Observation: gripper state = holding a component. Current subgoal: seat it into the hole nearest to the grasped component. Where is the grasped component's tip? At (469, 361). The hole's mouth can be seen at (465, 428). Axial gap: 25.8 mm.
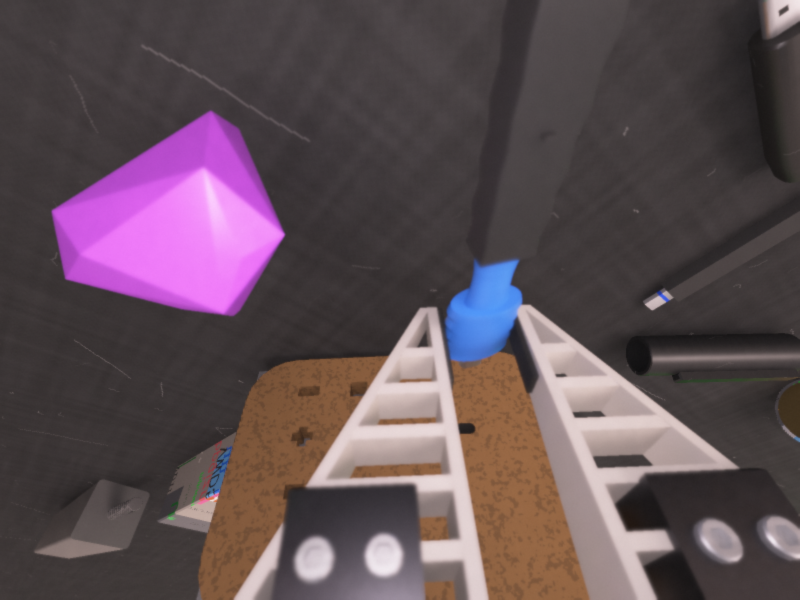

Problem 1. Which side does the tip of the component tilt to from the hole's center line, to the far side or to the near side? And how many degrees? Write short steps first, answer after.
Tip at (469, 361)
50 mm back along its center line: (517, 182)
If it were straight, that would be at (505, 155)
The difference has a component of 22.2 px to the near side
At about 3.08 px/mm, that's 22.2 / 3.08 = 7.2 mm
Its rear end leans asin(7.2 / 50) = 8° that way, so its tip points to the far side
Answer: 8 degrees to the far side
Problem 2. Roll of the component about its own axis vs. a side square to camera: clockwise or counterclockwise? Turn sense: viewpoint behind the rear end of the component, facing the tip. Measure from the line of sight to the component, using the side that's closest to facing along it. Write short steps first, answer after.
Across its tip, its midline runs from (458, 364) to (480, 359)
Square to the camera, that would run from (458, 358) to (480, 365)
So it's rolled about 34° counterclockwise
Answer: counterclockwise
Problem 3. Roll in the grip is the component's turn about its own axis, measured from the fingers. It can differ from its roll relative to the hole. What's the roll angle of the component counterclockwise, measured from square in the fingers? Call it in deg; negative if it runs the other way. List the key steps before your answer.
Across its tip, its midline runs from (458, 364) to (480, 359)
Square in the fingers, that would run from (458, 362) to (481, 361)
So it's rolled about 12° counterclockwise
Answer: 12
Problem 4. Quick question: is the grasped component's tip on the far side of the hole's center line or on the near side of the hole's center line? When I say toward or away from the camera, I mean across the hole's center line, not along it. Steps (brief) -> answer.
Tip at (469, 361), hole at (465, 428)
Gap along the axis ≈ 25.8 mm
Pushed straight in, it lands at (460, 416)
Its miss has a component of 10.0 px to the far side
Scale that way ≈ 3.21 px/mm
Offset = 10.0 / 3.21 = 3.1 mm
Answer: far side
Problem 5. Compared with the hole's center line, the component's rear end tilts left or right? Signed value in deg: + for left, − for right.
-3
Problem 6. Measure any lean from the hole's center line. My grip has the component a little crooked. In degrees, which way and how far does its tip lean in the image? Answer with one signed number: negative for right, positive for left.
3°
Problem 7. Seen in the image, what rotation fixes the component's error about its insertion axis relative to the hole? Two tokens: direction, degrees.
clockwise 12
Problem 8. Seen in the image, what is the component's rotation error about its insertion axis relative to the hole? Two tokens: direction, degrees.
anticlockwise 12
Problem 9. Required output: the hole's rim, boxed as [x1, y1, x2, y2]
[454, 422, 475, 434]
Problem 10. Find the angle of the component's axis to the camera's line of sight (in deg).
30
